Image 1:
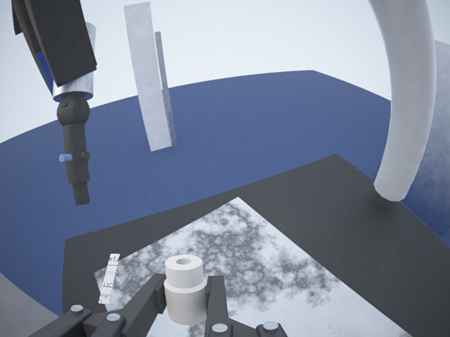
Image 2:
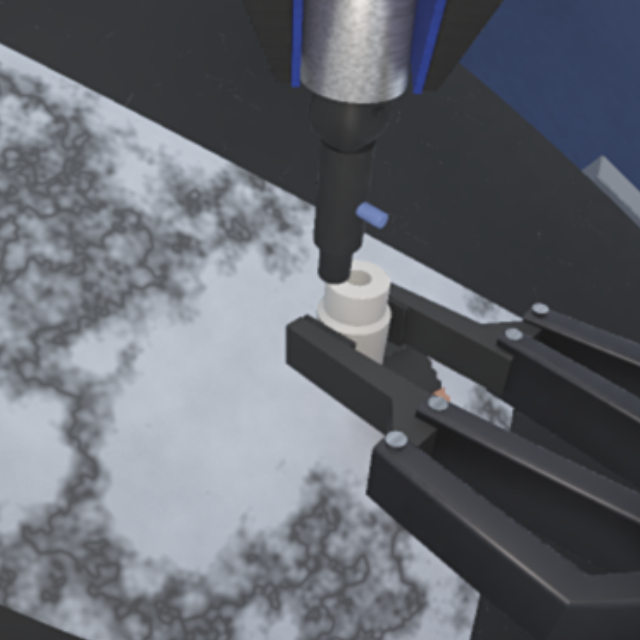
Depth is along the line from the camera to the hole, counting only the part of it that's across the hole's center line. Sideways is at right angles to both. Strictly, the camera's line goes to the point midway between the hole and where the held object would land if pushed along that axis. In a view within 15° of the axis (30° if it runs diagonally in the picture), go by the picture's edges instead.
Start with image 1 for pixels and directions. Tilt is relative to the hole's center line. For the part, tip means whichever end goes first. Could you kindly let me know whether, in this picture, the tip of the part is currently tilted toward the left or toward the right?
The tip is tilted toward the right.
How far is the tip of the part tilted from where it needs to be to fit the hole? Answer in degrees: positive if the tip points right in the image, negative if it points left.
+6°
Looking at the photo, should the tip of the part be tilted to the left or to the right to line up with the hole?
To the left.
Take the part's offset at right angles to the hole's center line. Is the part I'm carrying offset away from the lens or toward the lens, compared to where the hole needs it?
It's offset toward the lens.
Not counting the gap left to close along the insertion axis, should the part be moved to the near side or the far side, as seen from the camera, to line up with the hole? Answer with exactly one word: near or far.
far
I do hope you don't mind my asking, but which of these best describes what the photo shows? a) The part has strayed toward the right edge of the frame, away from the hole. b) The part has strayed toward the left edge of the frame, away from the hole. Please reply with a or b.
b
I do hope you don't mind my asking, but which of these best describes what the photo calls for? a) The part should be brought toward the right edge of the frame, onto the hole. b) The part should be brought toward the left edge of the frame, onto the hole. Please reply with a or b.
a
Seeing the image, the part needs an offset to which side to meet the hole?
The right
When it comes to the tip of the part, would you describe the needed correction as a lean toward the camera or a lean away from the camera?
Toward
